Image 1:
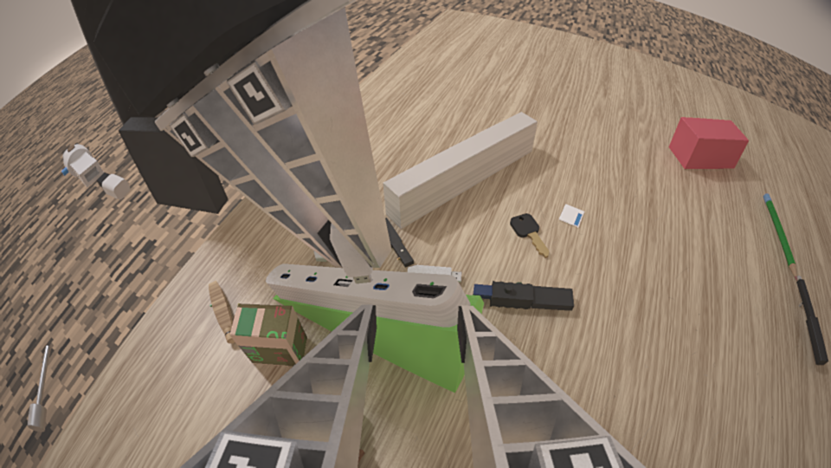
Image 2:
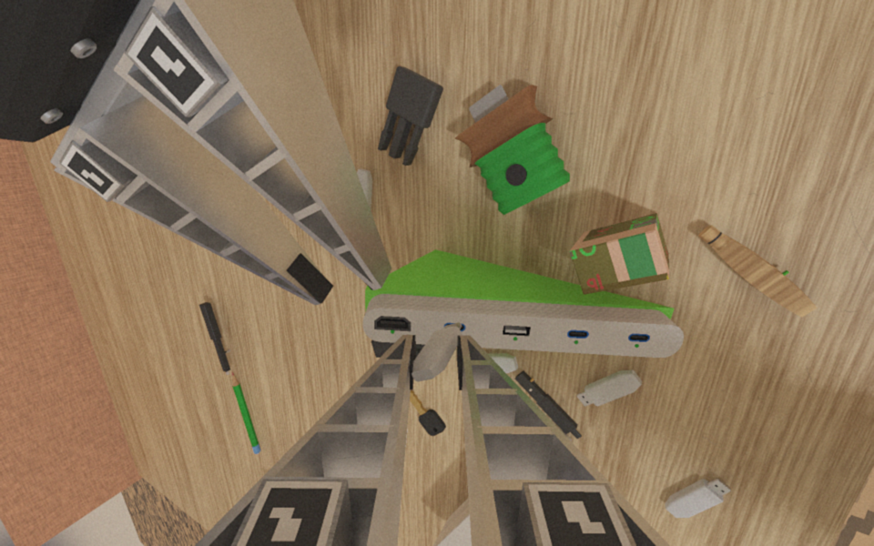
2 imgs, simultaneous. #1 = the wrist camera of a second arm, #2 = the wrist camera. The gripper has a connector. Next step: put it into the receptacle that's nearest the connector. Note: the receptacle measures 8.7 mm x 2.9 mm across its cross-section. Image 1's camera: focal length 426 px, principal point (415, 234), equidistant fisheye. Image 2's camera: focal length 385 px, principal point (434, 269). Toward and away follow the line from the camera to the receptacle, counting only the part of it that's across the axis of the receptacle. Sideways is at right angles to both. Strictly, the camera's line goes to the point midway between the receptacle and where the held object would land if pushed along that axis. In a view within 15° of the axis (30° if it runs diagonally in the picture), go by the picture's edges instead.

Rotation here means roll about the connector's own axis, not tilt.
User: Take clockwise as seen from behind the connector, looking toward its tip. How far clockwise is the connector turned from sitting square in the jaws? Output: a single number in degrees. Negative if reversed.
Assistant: -26
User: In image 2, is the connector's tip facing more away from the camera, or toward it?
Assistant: away
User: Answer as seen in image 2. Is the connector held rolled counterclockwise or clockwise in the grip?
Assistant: counterclockwise
